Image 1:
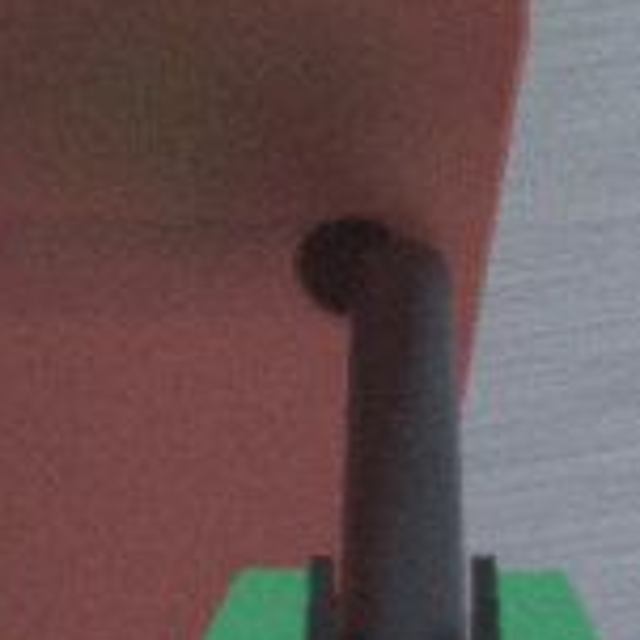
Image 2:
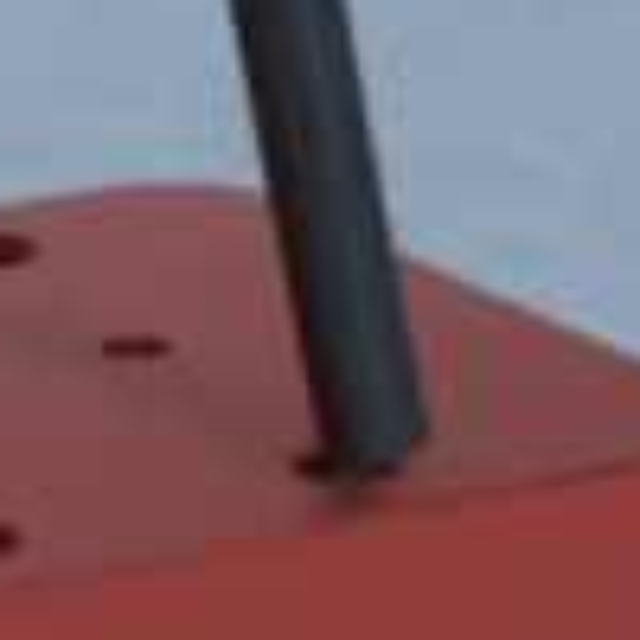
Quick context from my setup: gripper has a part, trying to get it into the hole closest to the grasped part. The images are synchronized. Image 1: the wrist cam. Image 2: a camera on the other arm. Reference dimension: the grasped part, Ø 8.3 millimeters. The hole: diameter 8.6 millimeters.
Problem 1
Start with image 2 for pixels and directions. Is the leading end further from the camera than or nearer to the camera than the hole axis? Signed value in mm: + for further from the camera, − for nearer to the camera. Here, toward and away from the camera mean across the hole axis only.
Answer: -3.3
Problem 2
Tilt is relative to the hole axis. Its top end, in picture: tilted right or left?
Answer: left
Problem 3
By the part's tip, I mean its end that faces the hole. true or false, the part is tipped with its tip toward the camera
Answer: false
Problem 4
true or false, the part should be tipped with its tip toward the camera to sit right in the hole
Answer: true
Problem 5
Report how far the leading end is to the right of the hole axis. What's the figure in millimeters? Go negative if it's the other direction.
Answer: 2.2
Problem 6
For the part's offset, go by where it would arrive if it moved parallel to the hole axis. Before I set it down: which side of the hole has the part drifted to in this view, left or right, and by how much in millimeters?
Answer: Right, 2.2 millimeters
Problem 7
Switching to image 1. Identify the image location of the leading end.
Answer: (402, 284)
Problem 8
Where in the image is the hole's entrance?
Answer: (352, 270)
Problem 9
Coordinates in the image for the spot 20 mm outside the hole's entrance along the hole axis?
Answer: (373, 362)
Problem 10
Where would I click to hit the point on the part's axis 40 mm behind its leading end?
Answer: (402, 585)
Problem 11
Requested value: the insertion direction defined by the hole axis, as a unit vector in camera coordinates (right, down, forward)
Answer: [-0.10, -0.22, 0.97]
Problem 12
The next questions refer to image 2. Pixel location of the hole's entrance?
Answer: (346, 461)
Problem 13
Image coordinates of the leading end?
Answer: (375, 444)
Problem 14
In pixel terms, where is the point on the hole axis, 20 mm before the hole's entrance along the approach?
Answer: (345, 203)
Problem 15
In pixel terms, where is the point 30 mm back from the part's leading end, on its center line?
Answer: (298, 57)
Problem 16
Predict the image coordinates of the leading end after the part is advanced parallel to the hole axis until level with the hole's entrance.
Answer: (375, 475)
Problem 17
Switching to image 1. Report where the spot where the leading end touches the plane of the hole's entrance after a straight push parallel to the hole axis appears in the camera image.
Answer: (399, 274)
